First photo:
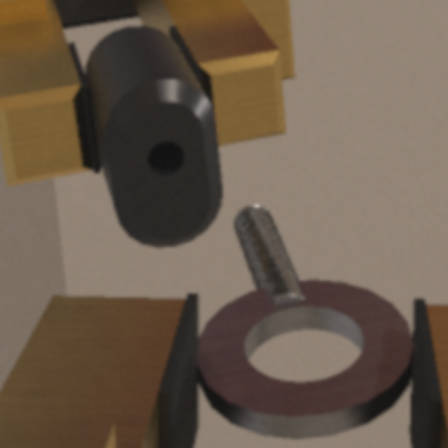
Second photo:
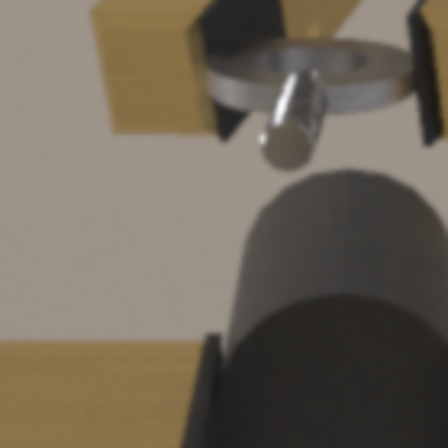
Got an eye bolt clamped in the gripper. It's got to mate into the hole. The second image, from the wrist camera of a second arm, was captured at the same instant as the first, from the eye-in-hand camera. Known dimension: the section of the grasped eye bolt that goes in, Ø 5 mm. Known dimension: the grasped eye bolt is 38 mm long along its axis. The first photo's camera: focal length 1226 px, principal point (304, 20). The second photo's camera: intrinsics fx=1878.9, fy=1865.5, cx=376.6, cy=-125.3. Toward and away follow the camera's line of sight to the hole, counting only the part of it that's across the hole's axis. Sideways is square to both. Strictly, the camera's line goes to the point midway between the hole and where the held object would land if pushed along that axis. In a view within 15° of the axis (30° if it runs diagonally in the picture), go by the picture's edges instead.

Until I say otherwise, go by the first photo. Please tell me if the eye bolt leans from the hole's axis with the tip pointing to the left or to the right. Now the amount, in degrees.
right, 3°
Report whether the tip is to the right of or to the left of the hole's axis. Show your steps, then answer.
Tip at (252, 221), hole at (166, 158)
Gap along the axis ≈ 27.7 mm
Pushed straight in, it lands at (205, 131)
Its miss has a component of 47.4 px to the right
Scale that way ≈ 7.0 px/mm
Offset = 47.4 / 7.0 = 6.8 mm
Answer: right
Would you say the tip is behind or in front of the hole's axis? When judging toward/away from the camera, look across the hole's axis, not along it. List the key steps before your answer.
The first photo: tip at (252, 221), hole at (166, 158)
The second photo: tip at (287, 147), hole at (350, 299)
Let g be the gap along the axis, d the offset away from the first photo's camera, and s the offset to the right in the first photo
s ≈ 6.8 mm
In the first photo it looks 11.4 mm out along the axis: 0.46 g + 0.89 d - 0.04 s = 11.4
In the second photo it looks 13.4 mm out along the axis: 0.39 g - 0.89 d + 0.23 s = 13.4
Solving: g = 27.7 mm, d = -1.2 mm
Answer: in front
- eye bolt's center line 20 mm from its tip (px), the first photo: (289, 314)
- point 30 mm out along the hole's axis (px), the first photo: (210, 262)
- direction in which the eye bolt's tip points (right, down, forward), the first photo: [-0.24, -0.36, 0.90]
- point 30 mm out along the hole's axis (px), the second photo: (355, 171)
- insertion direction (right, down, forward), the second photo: [0.00, 0.17, -0.98]
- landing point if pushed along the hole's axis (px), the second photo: (270, 261)
